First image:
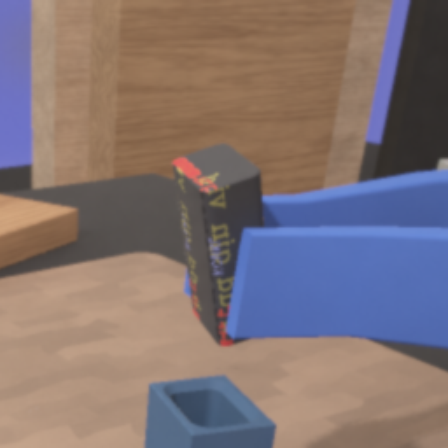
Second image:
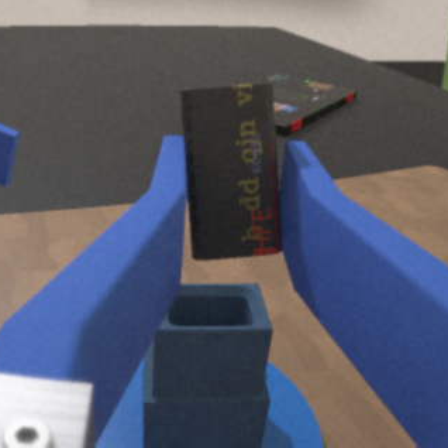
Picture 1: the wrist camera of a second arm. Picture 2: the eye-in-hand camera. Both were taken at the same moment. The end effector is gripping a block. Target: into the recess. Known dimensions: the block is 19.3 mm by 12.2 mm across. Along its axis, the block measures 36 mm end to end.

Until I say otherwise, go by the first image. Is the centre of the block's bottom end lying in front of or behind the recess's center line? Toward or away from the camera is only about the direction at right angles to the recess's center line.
Behind

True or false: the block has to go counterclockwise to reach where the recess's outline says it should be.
True.

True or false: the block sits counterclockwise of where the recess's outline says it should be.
False.

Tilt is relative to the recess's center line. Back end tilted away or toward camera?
toward

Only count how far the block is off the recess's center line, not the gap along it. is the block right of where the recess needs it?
yes

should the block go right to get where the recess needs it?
no
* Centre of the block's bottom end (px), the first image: [230, 320]
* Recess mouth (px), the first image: [209, 401]
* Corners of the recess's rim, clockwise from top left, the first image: [167, 386], [218, 381], [255, 418], [200, 424]
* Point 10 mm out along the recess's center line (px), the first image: [214, 362]
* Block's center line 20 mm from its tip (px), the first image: [222, 239]
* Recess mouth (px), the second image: [210, 305]
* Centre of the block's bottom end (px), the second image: [235, 250]
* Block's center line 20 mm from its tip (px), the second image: [230, 160]
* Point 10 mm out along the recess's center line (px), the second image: [213, 270]
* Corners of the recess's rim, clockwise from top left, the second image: [167, 289], [247, 289], [256, 320], [169, 321]
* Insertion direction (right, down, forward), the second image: [-0.05, 0.97, 0.25]
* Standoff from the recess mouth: 18.1 mm
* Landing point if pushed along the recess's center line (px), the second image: [228, 316]
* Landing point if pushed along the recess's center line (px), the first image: [221, 393]
